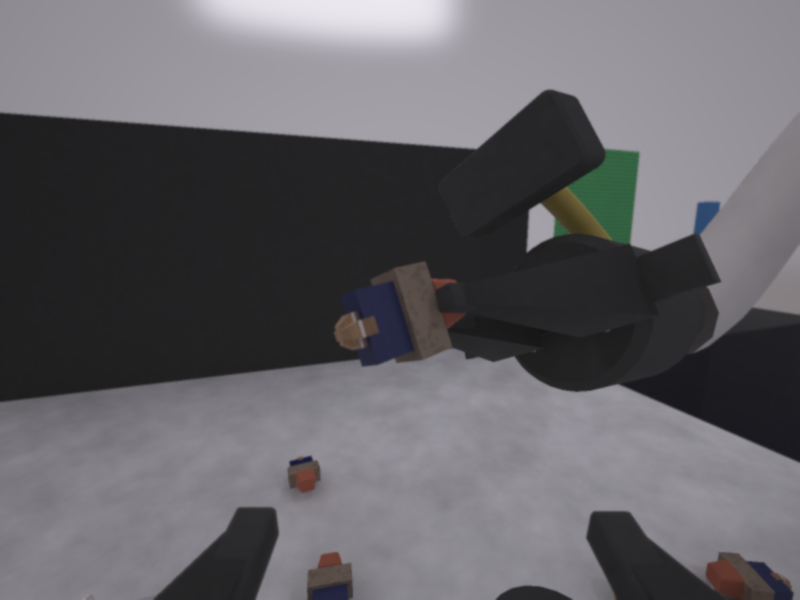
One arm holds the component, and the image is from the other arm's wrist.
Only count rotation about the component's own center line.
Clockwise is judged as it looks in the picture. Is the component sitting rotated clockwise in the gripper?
Yes

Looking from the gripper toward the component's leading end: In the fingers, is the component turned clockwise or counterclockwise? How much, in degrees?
Counterclockwise, 8°
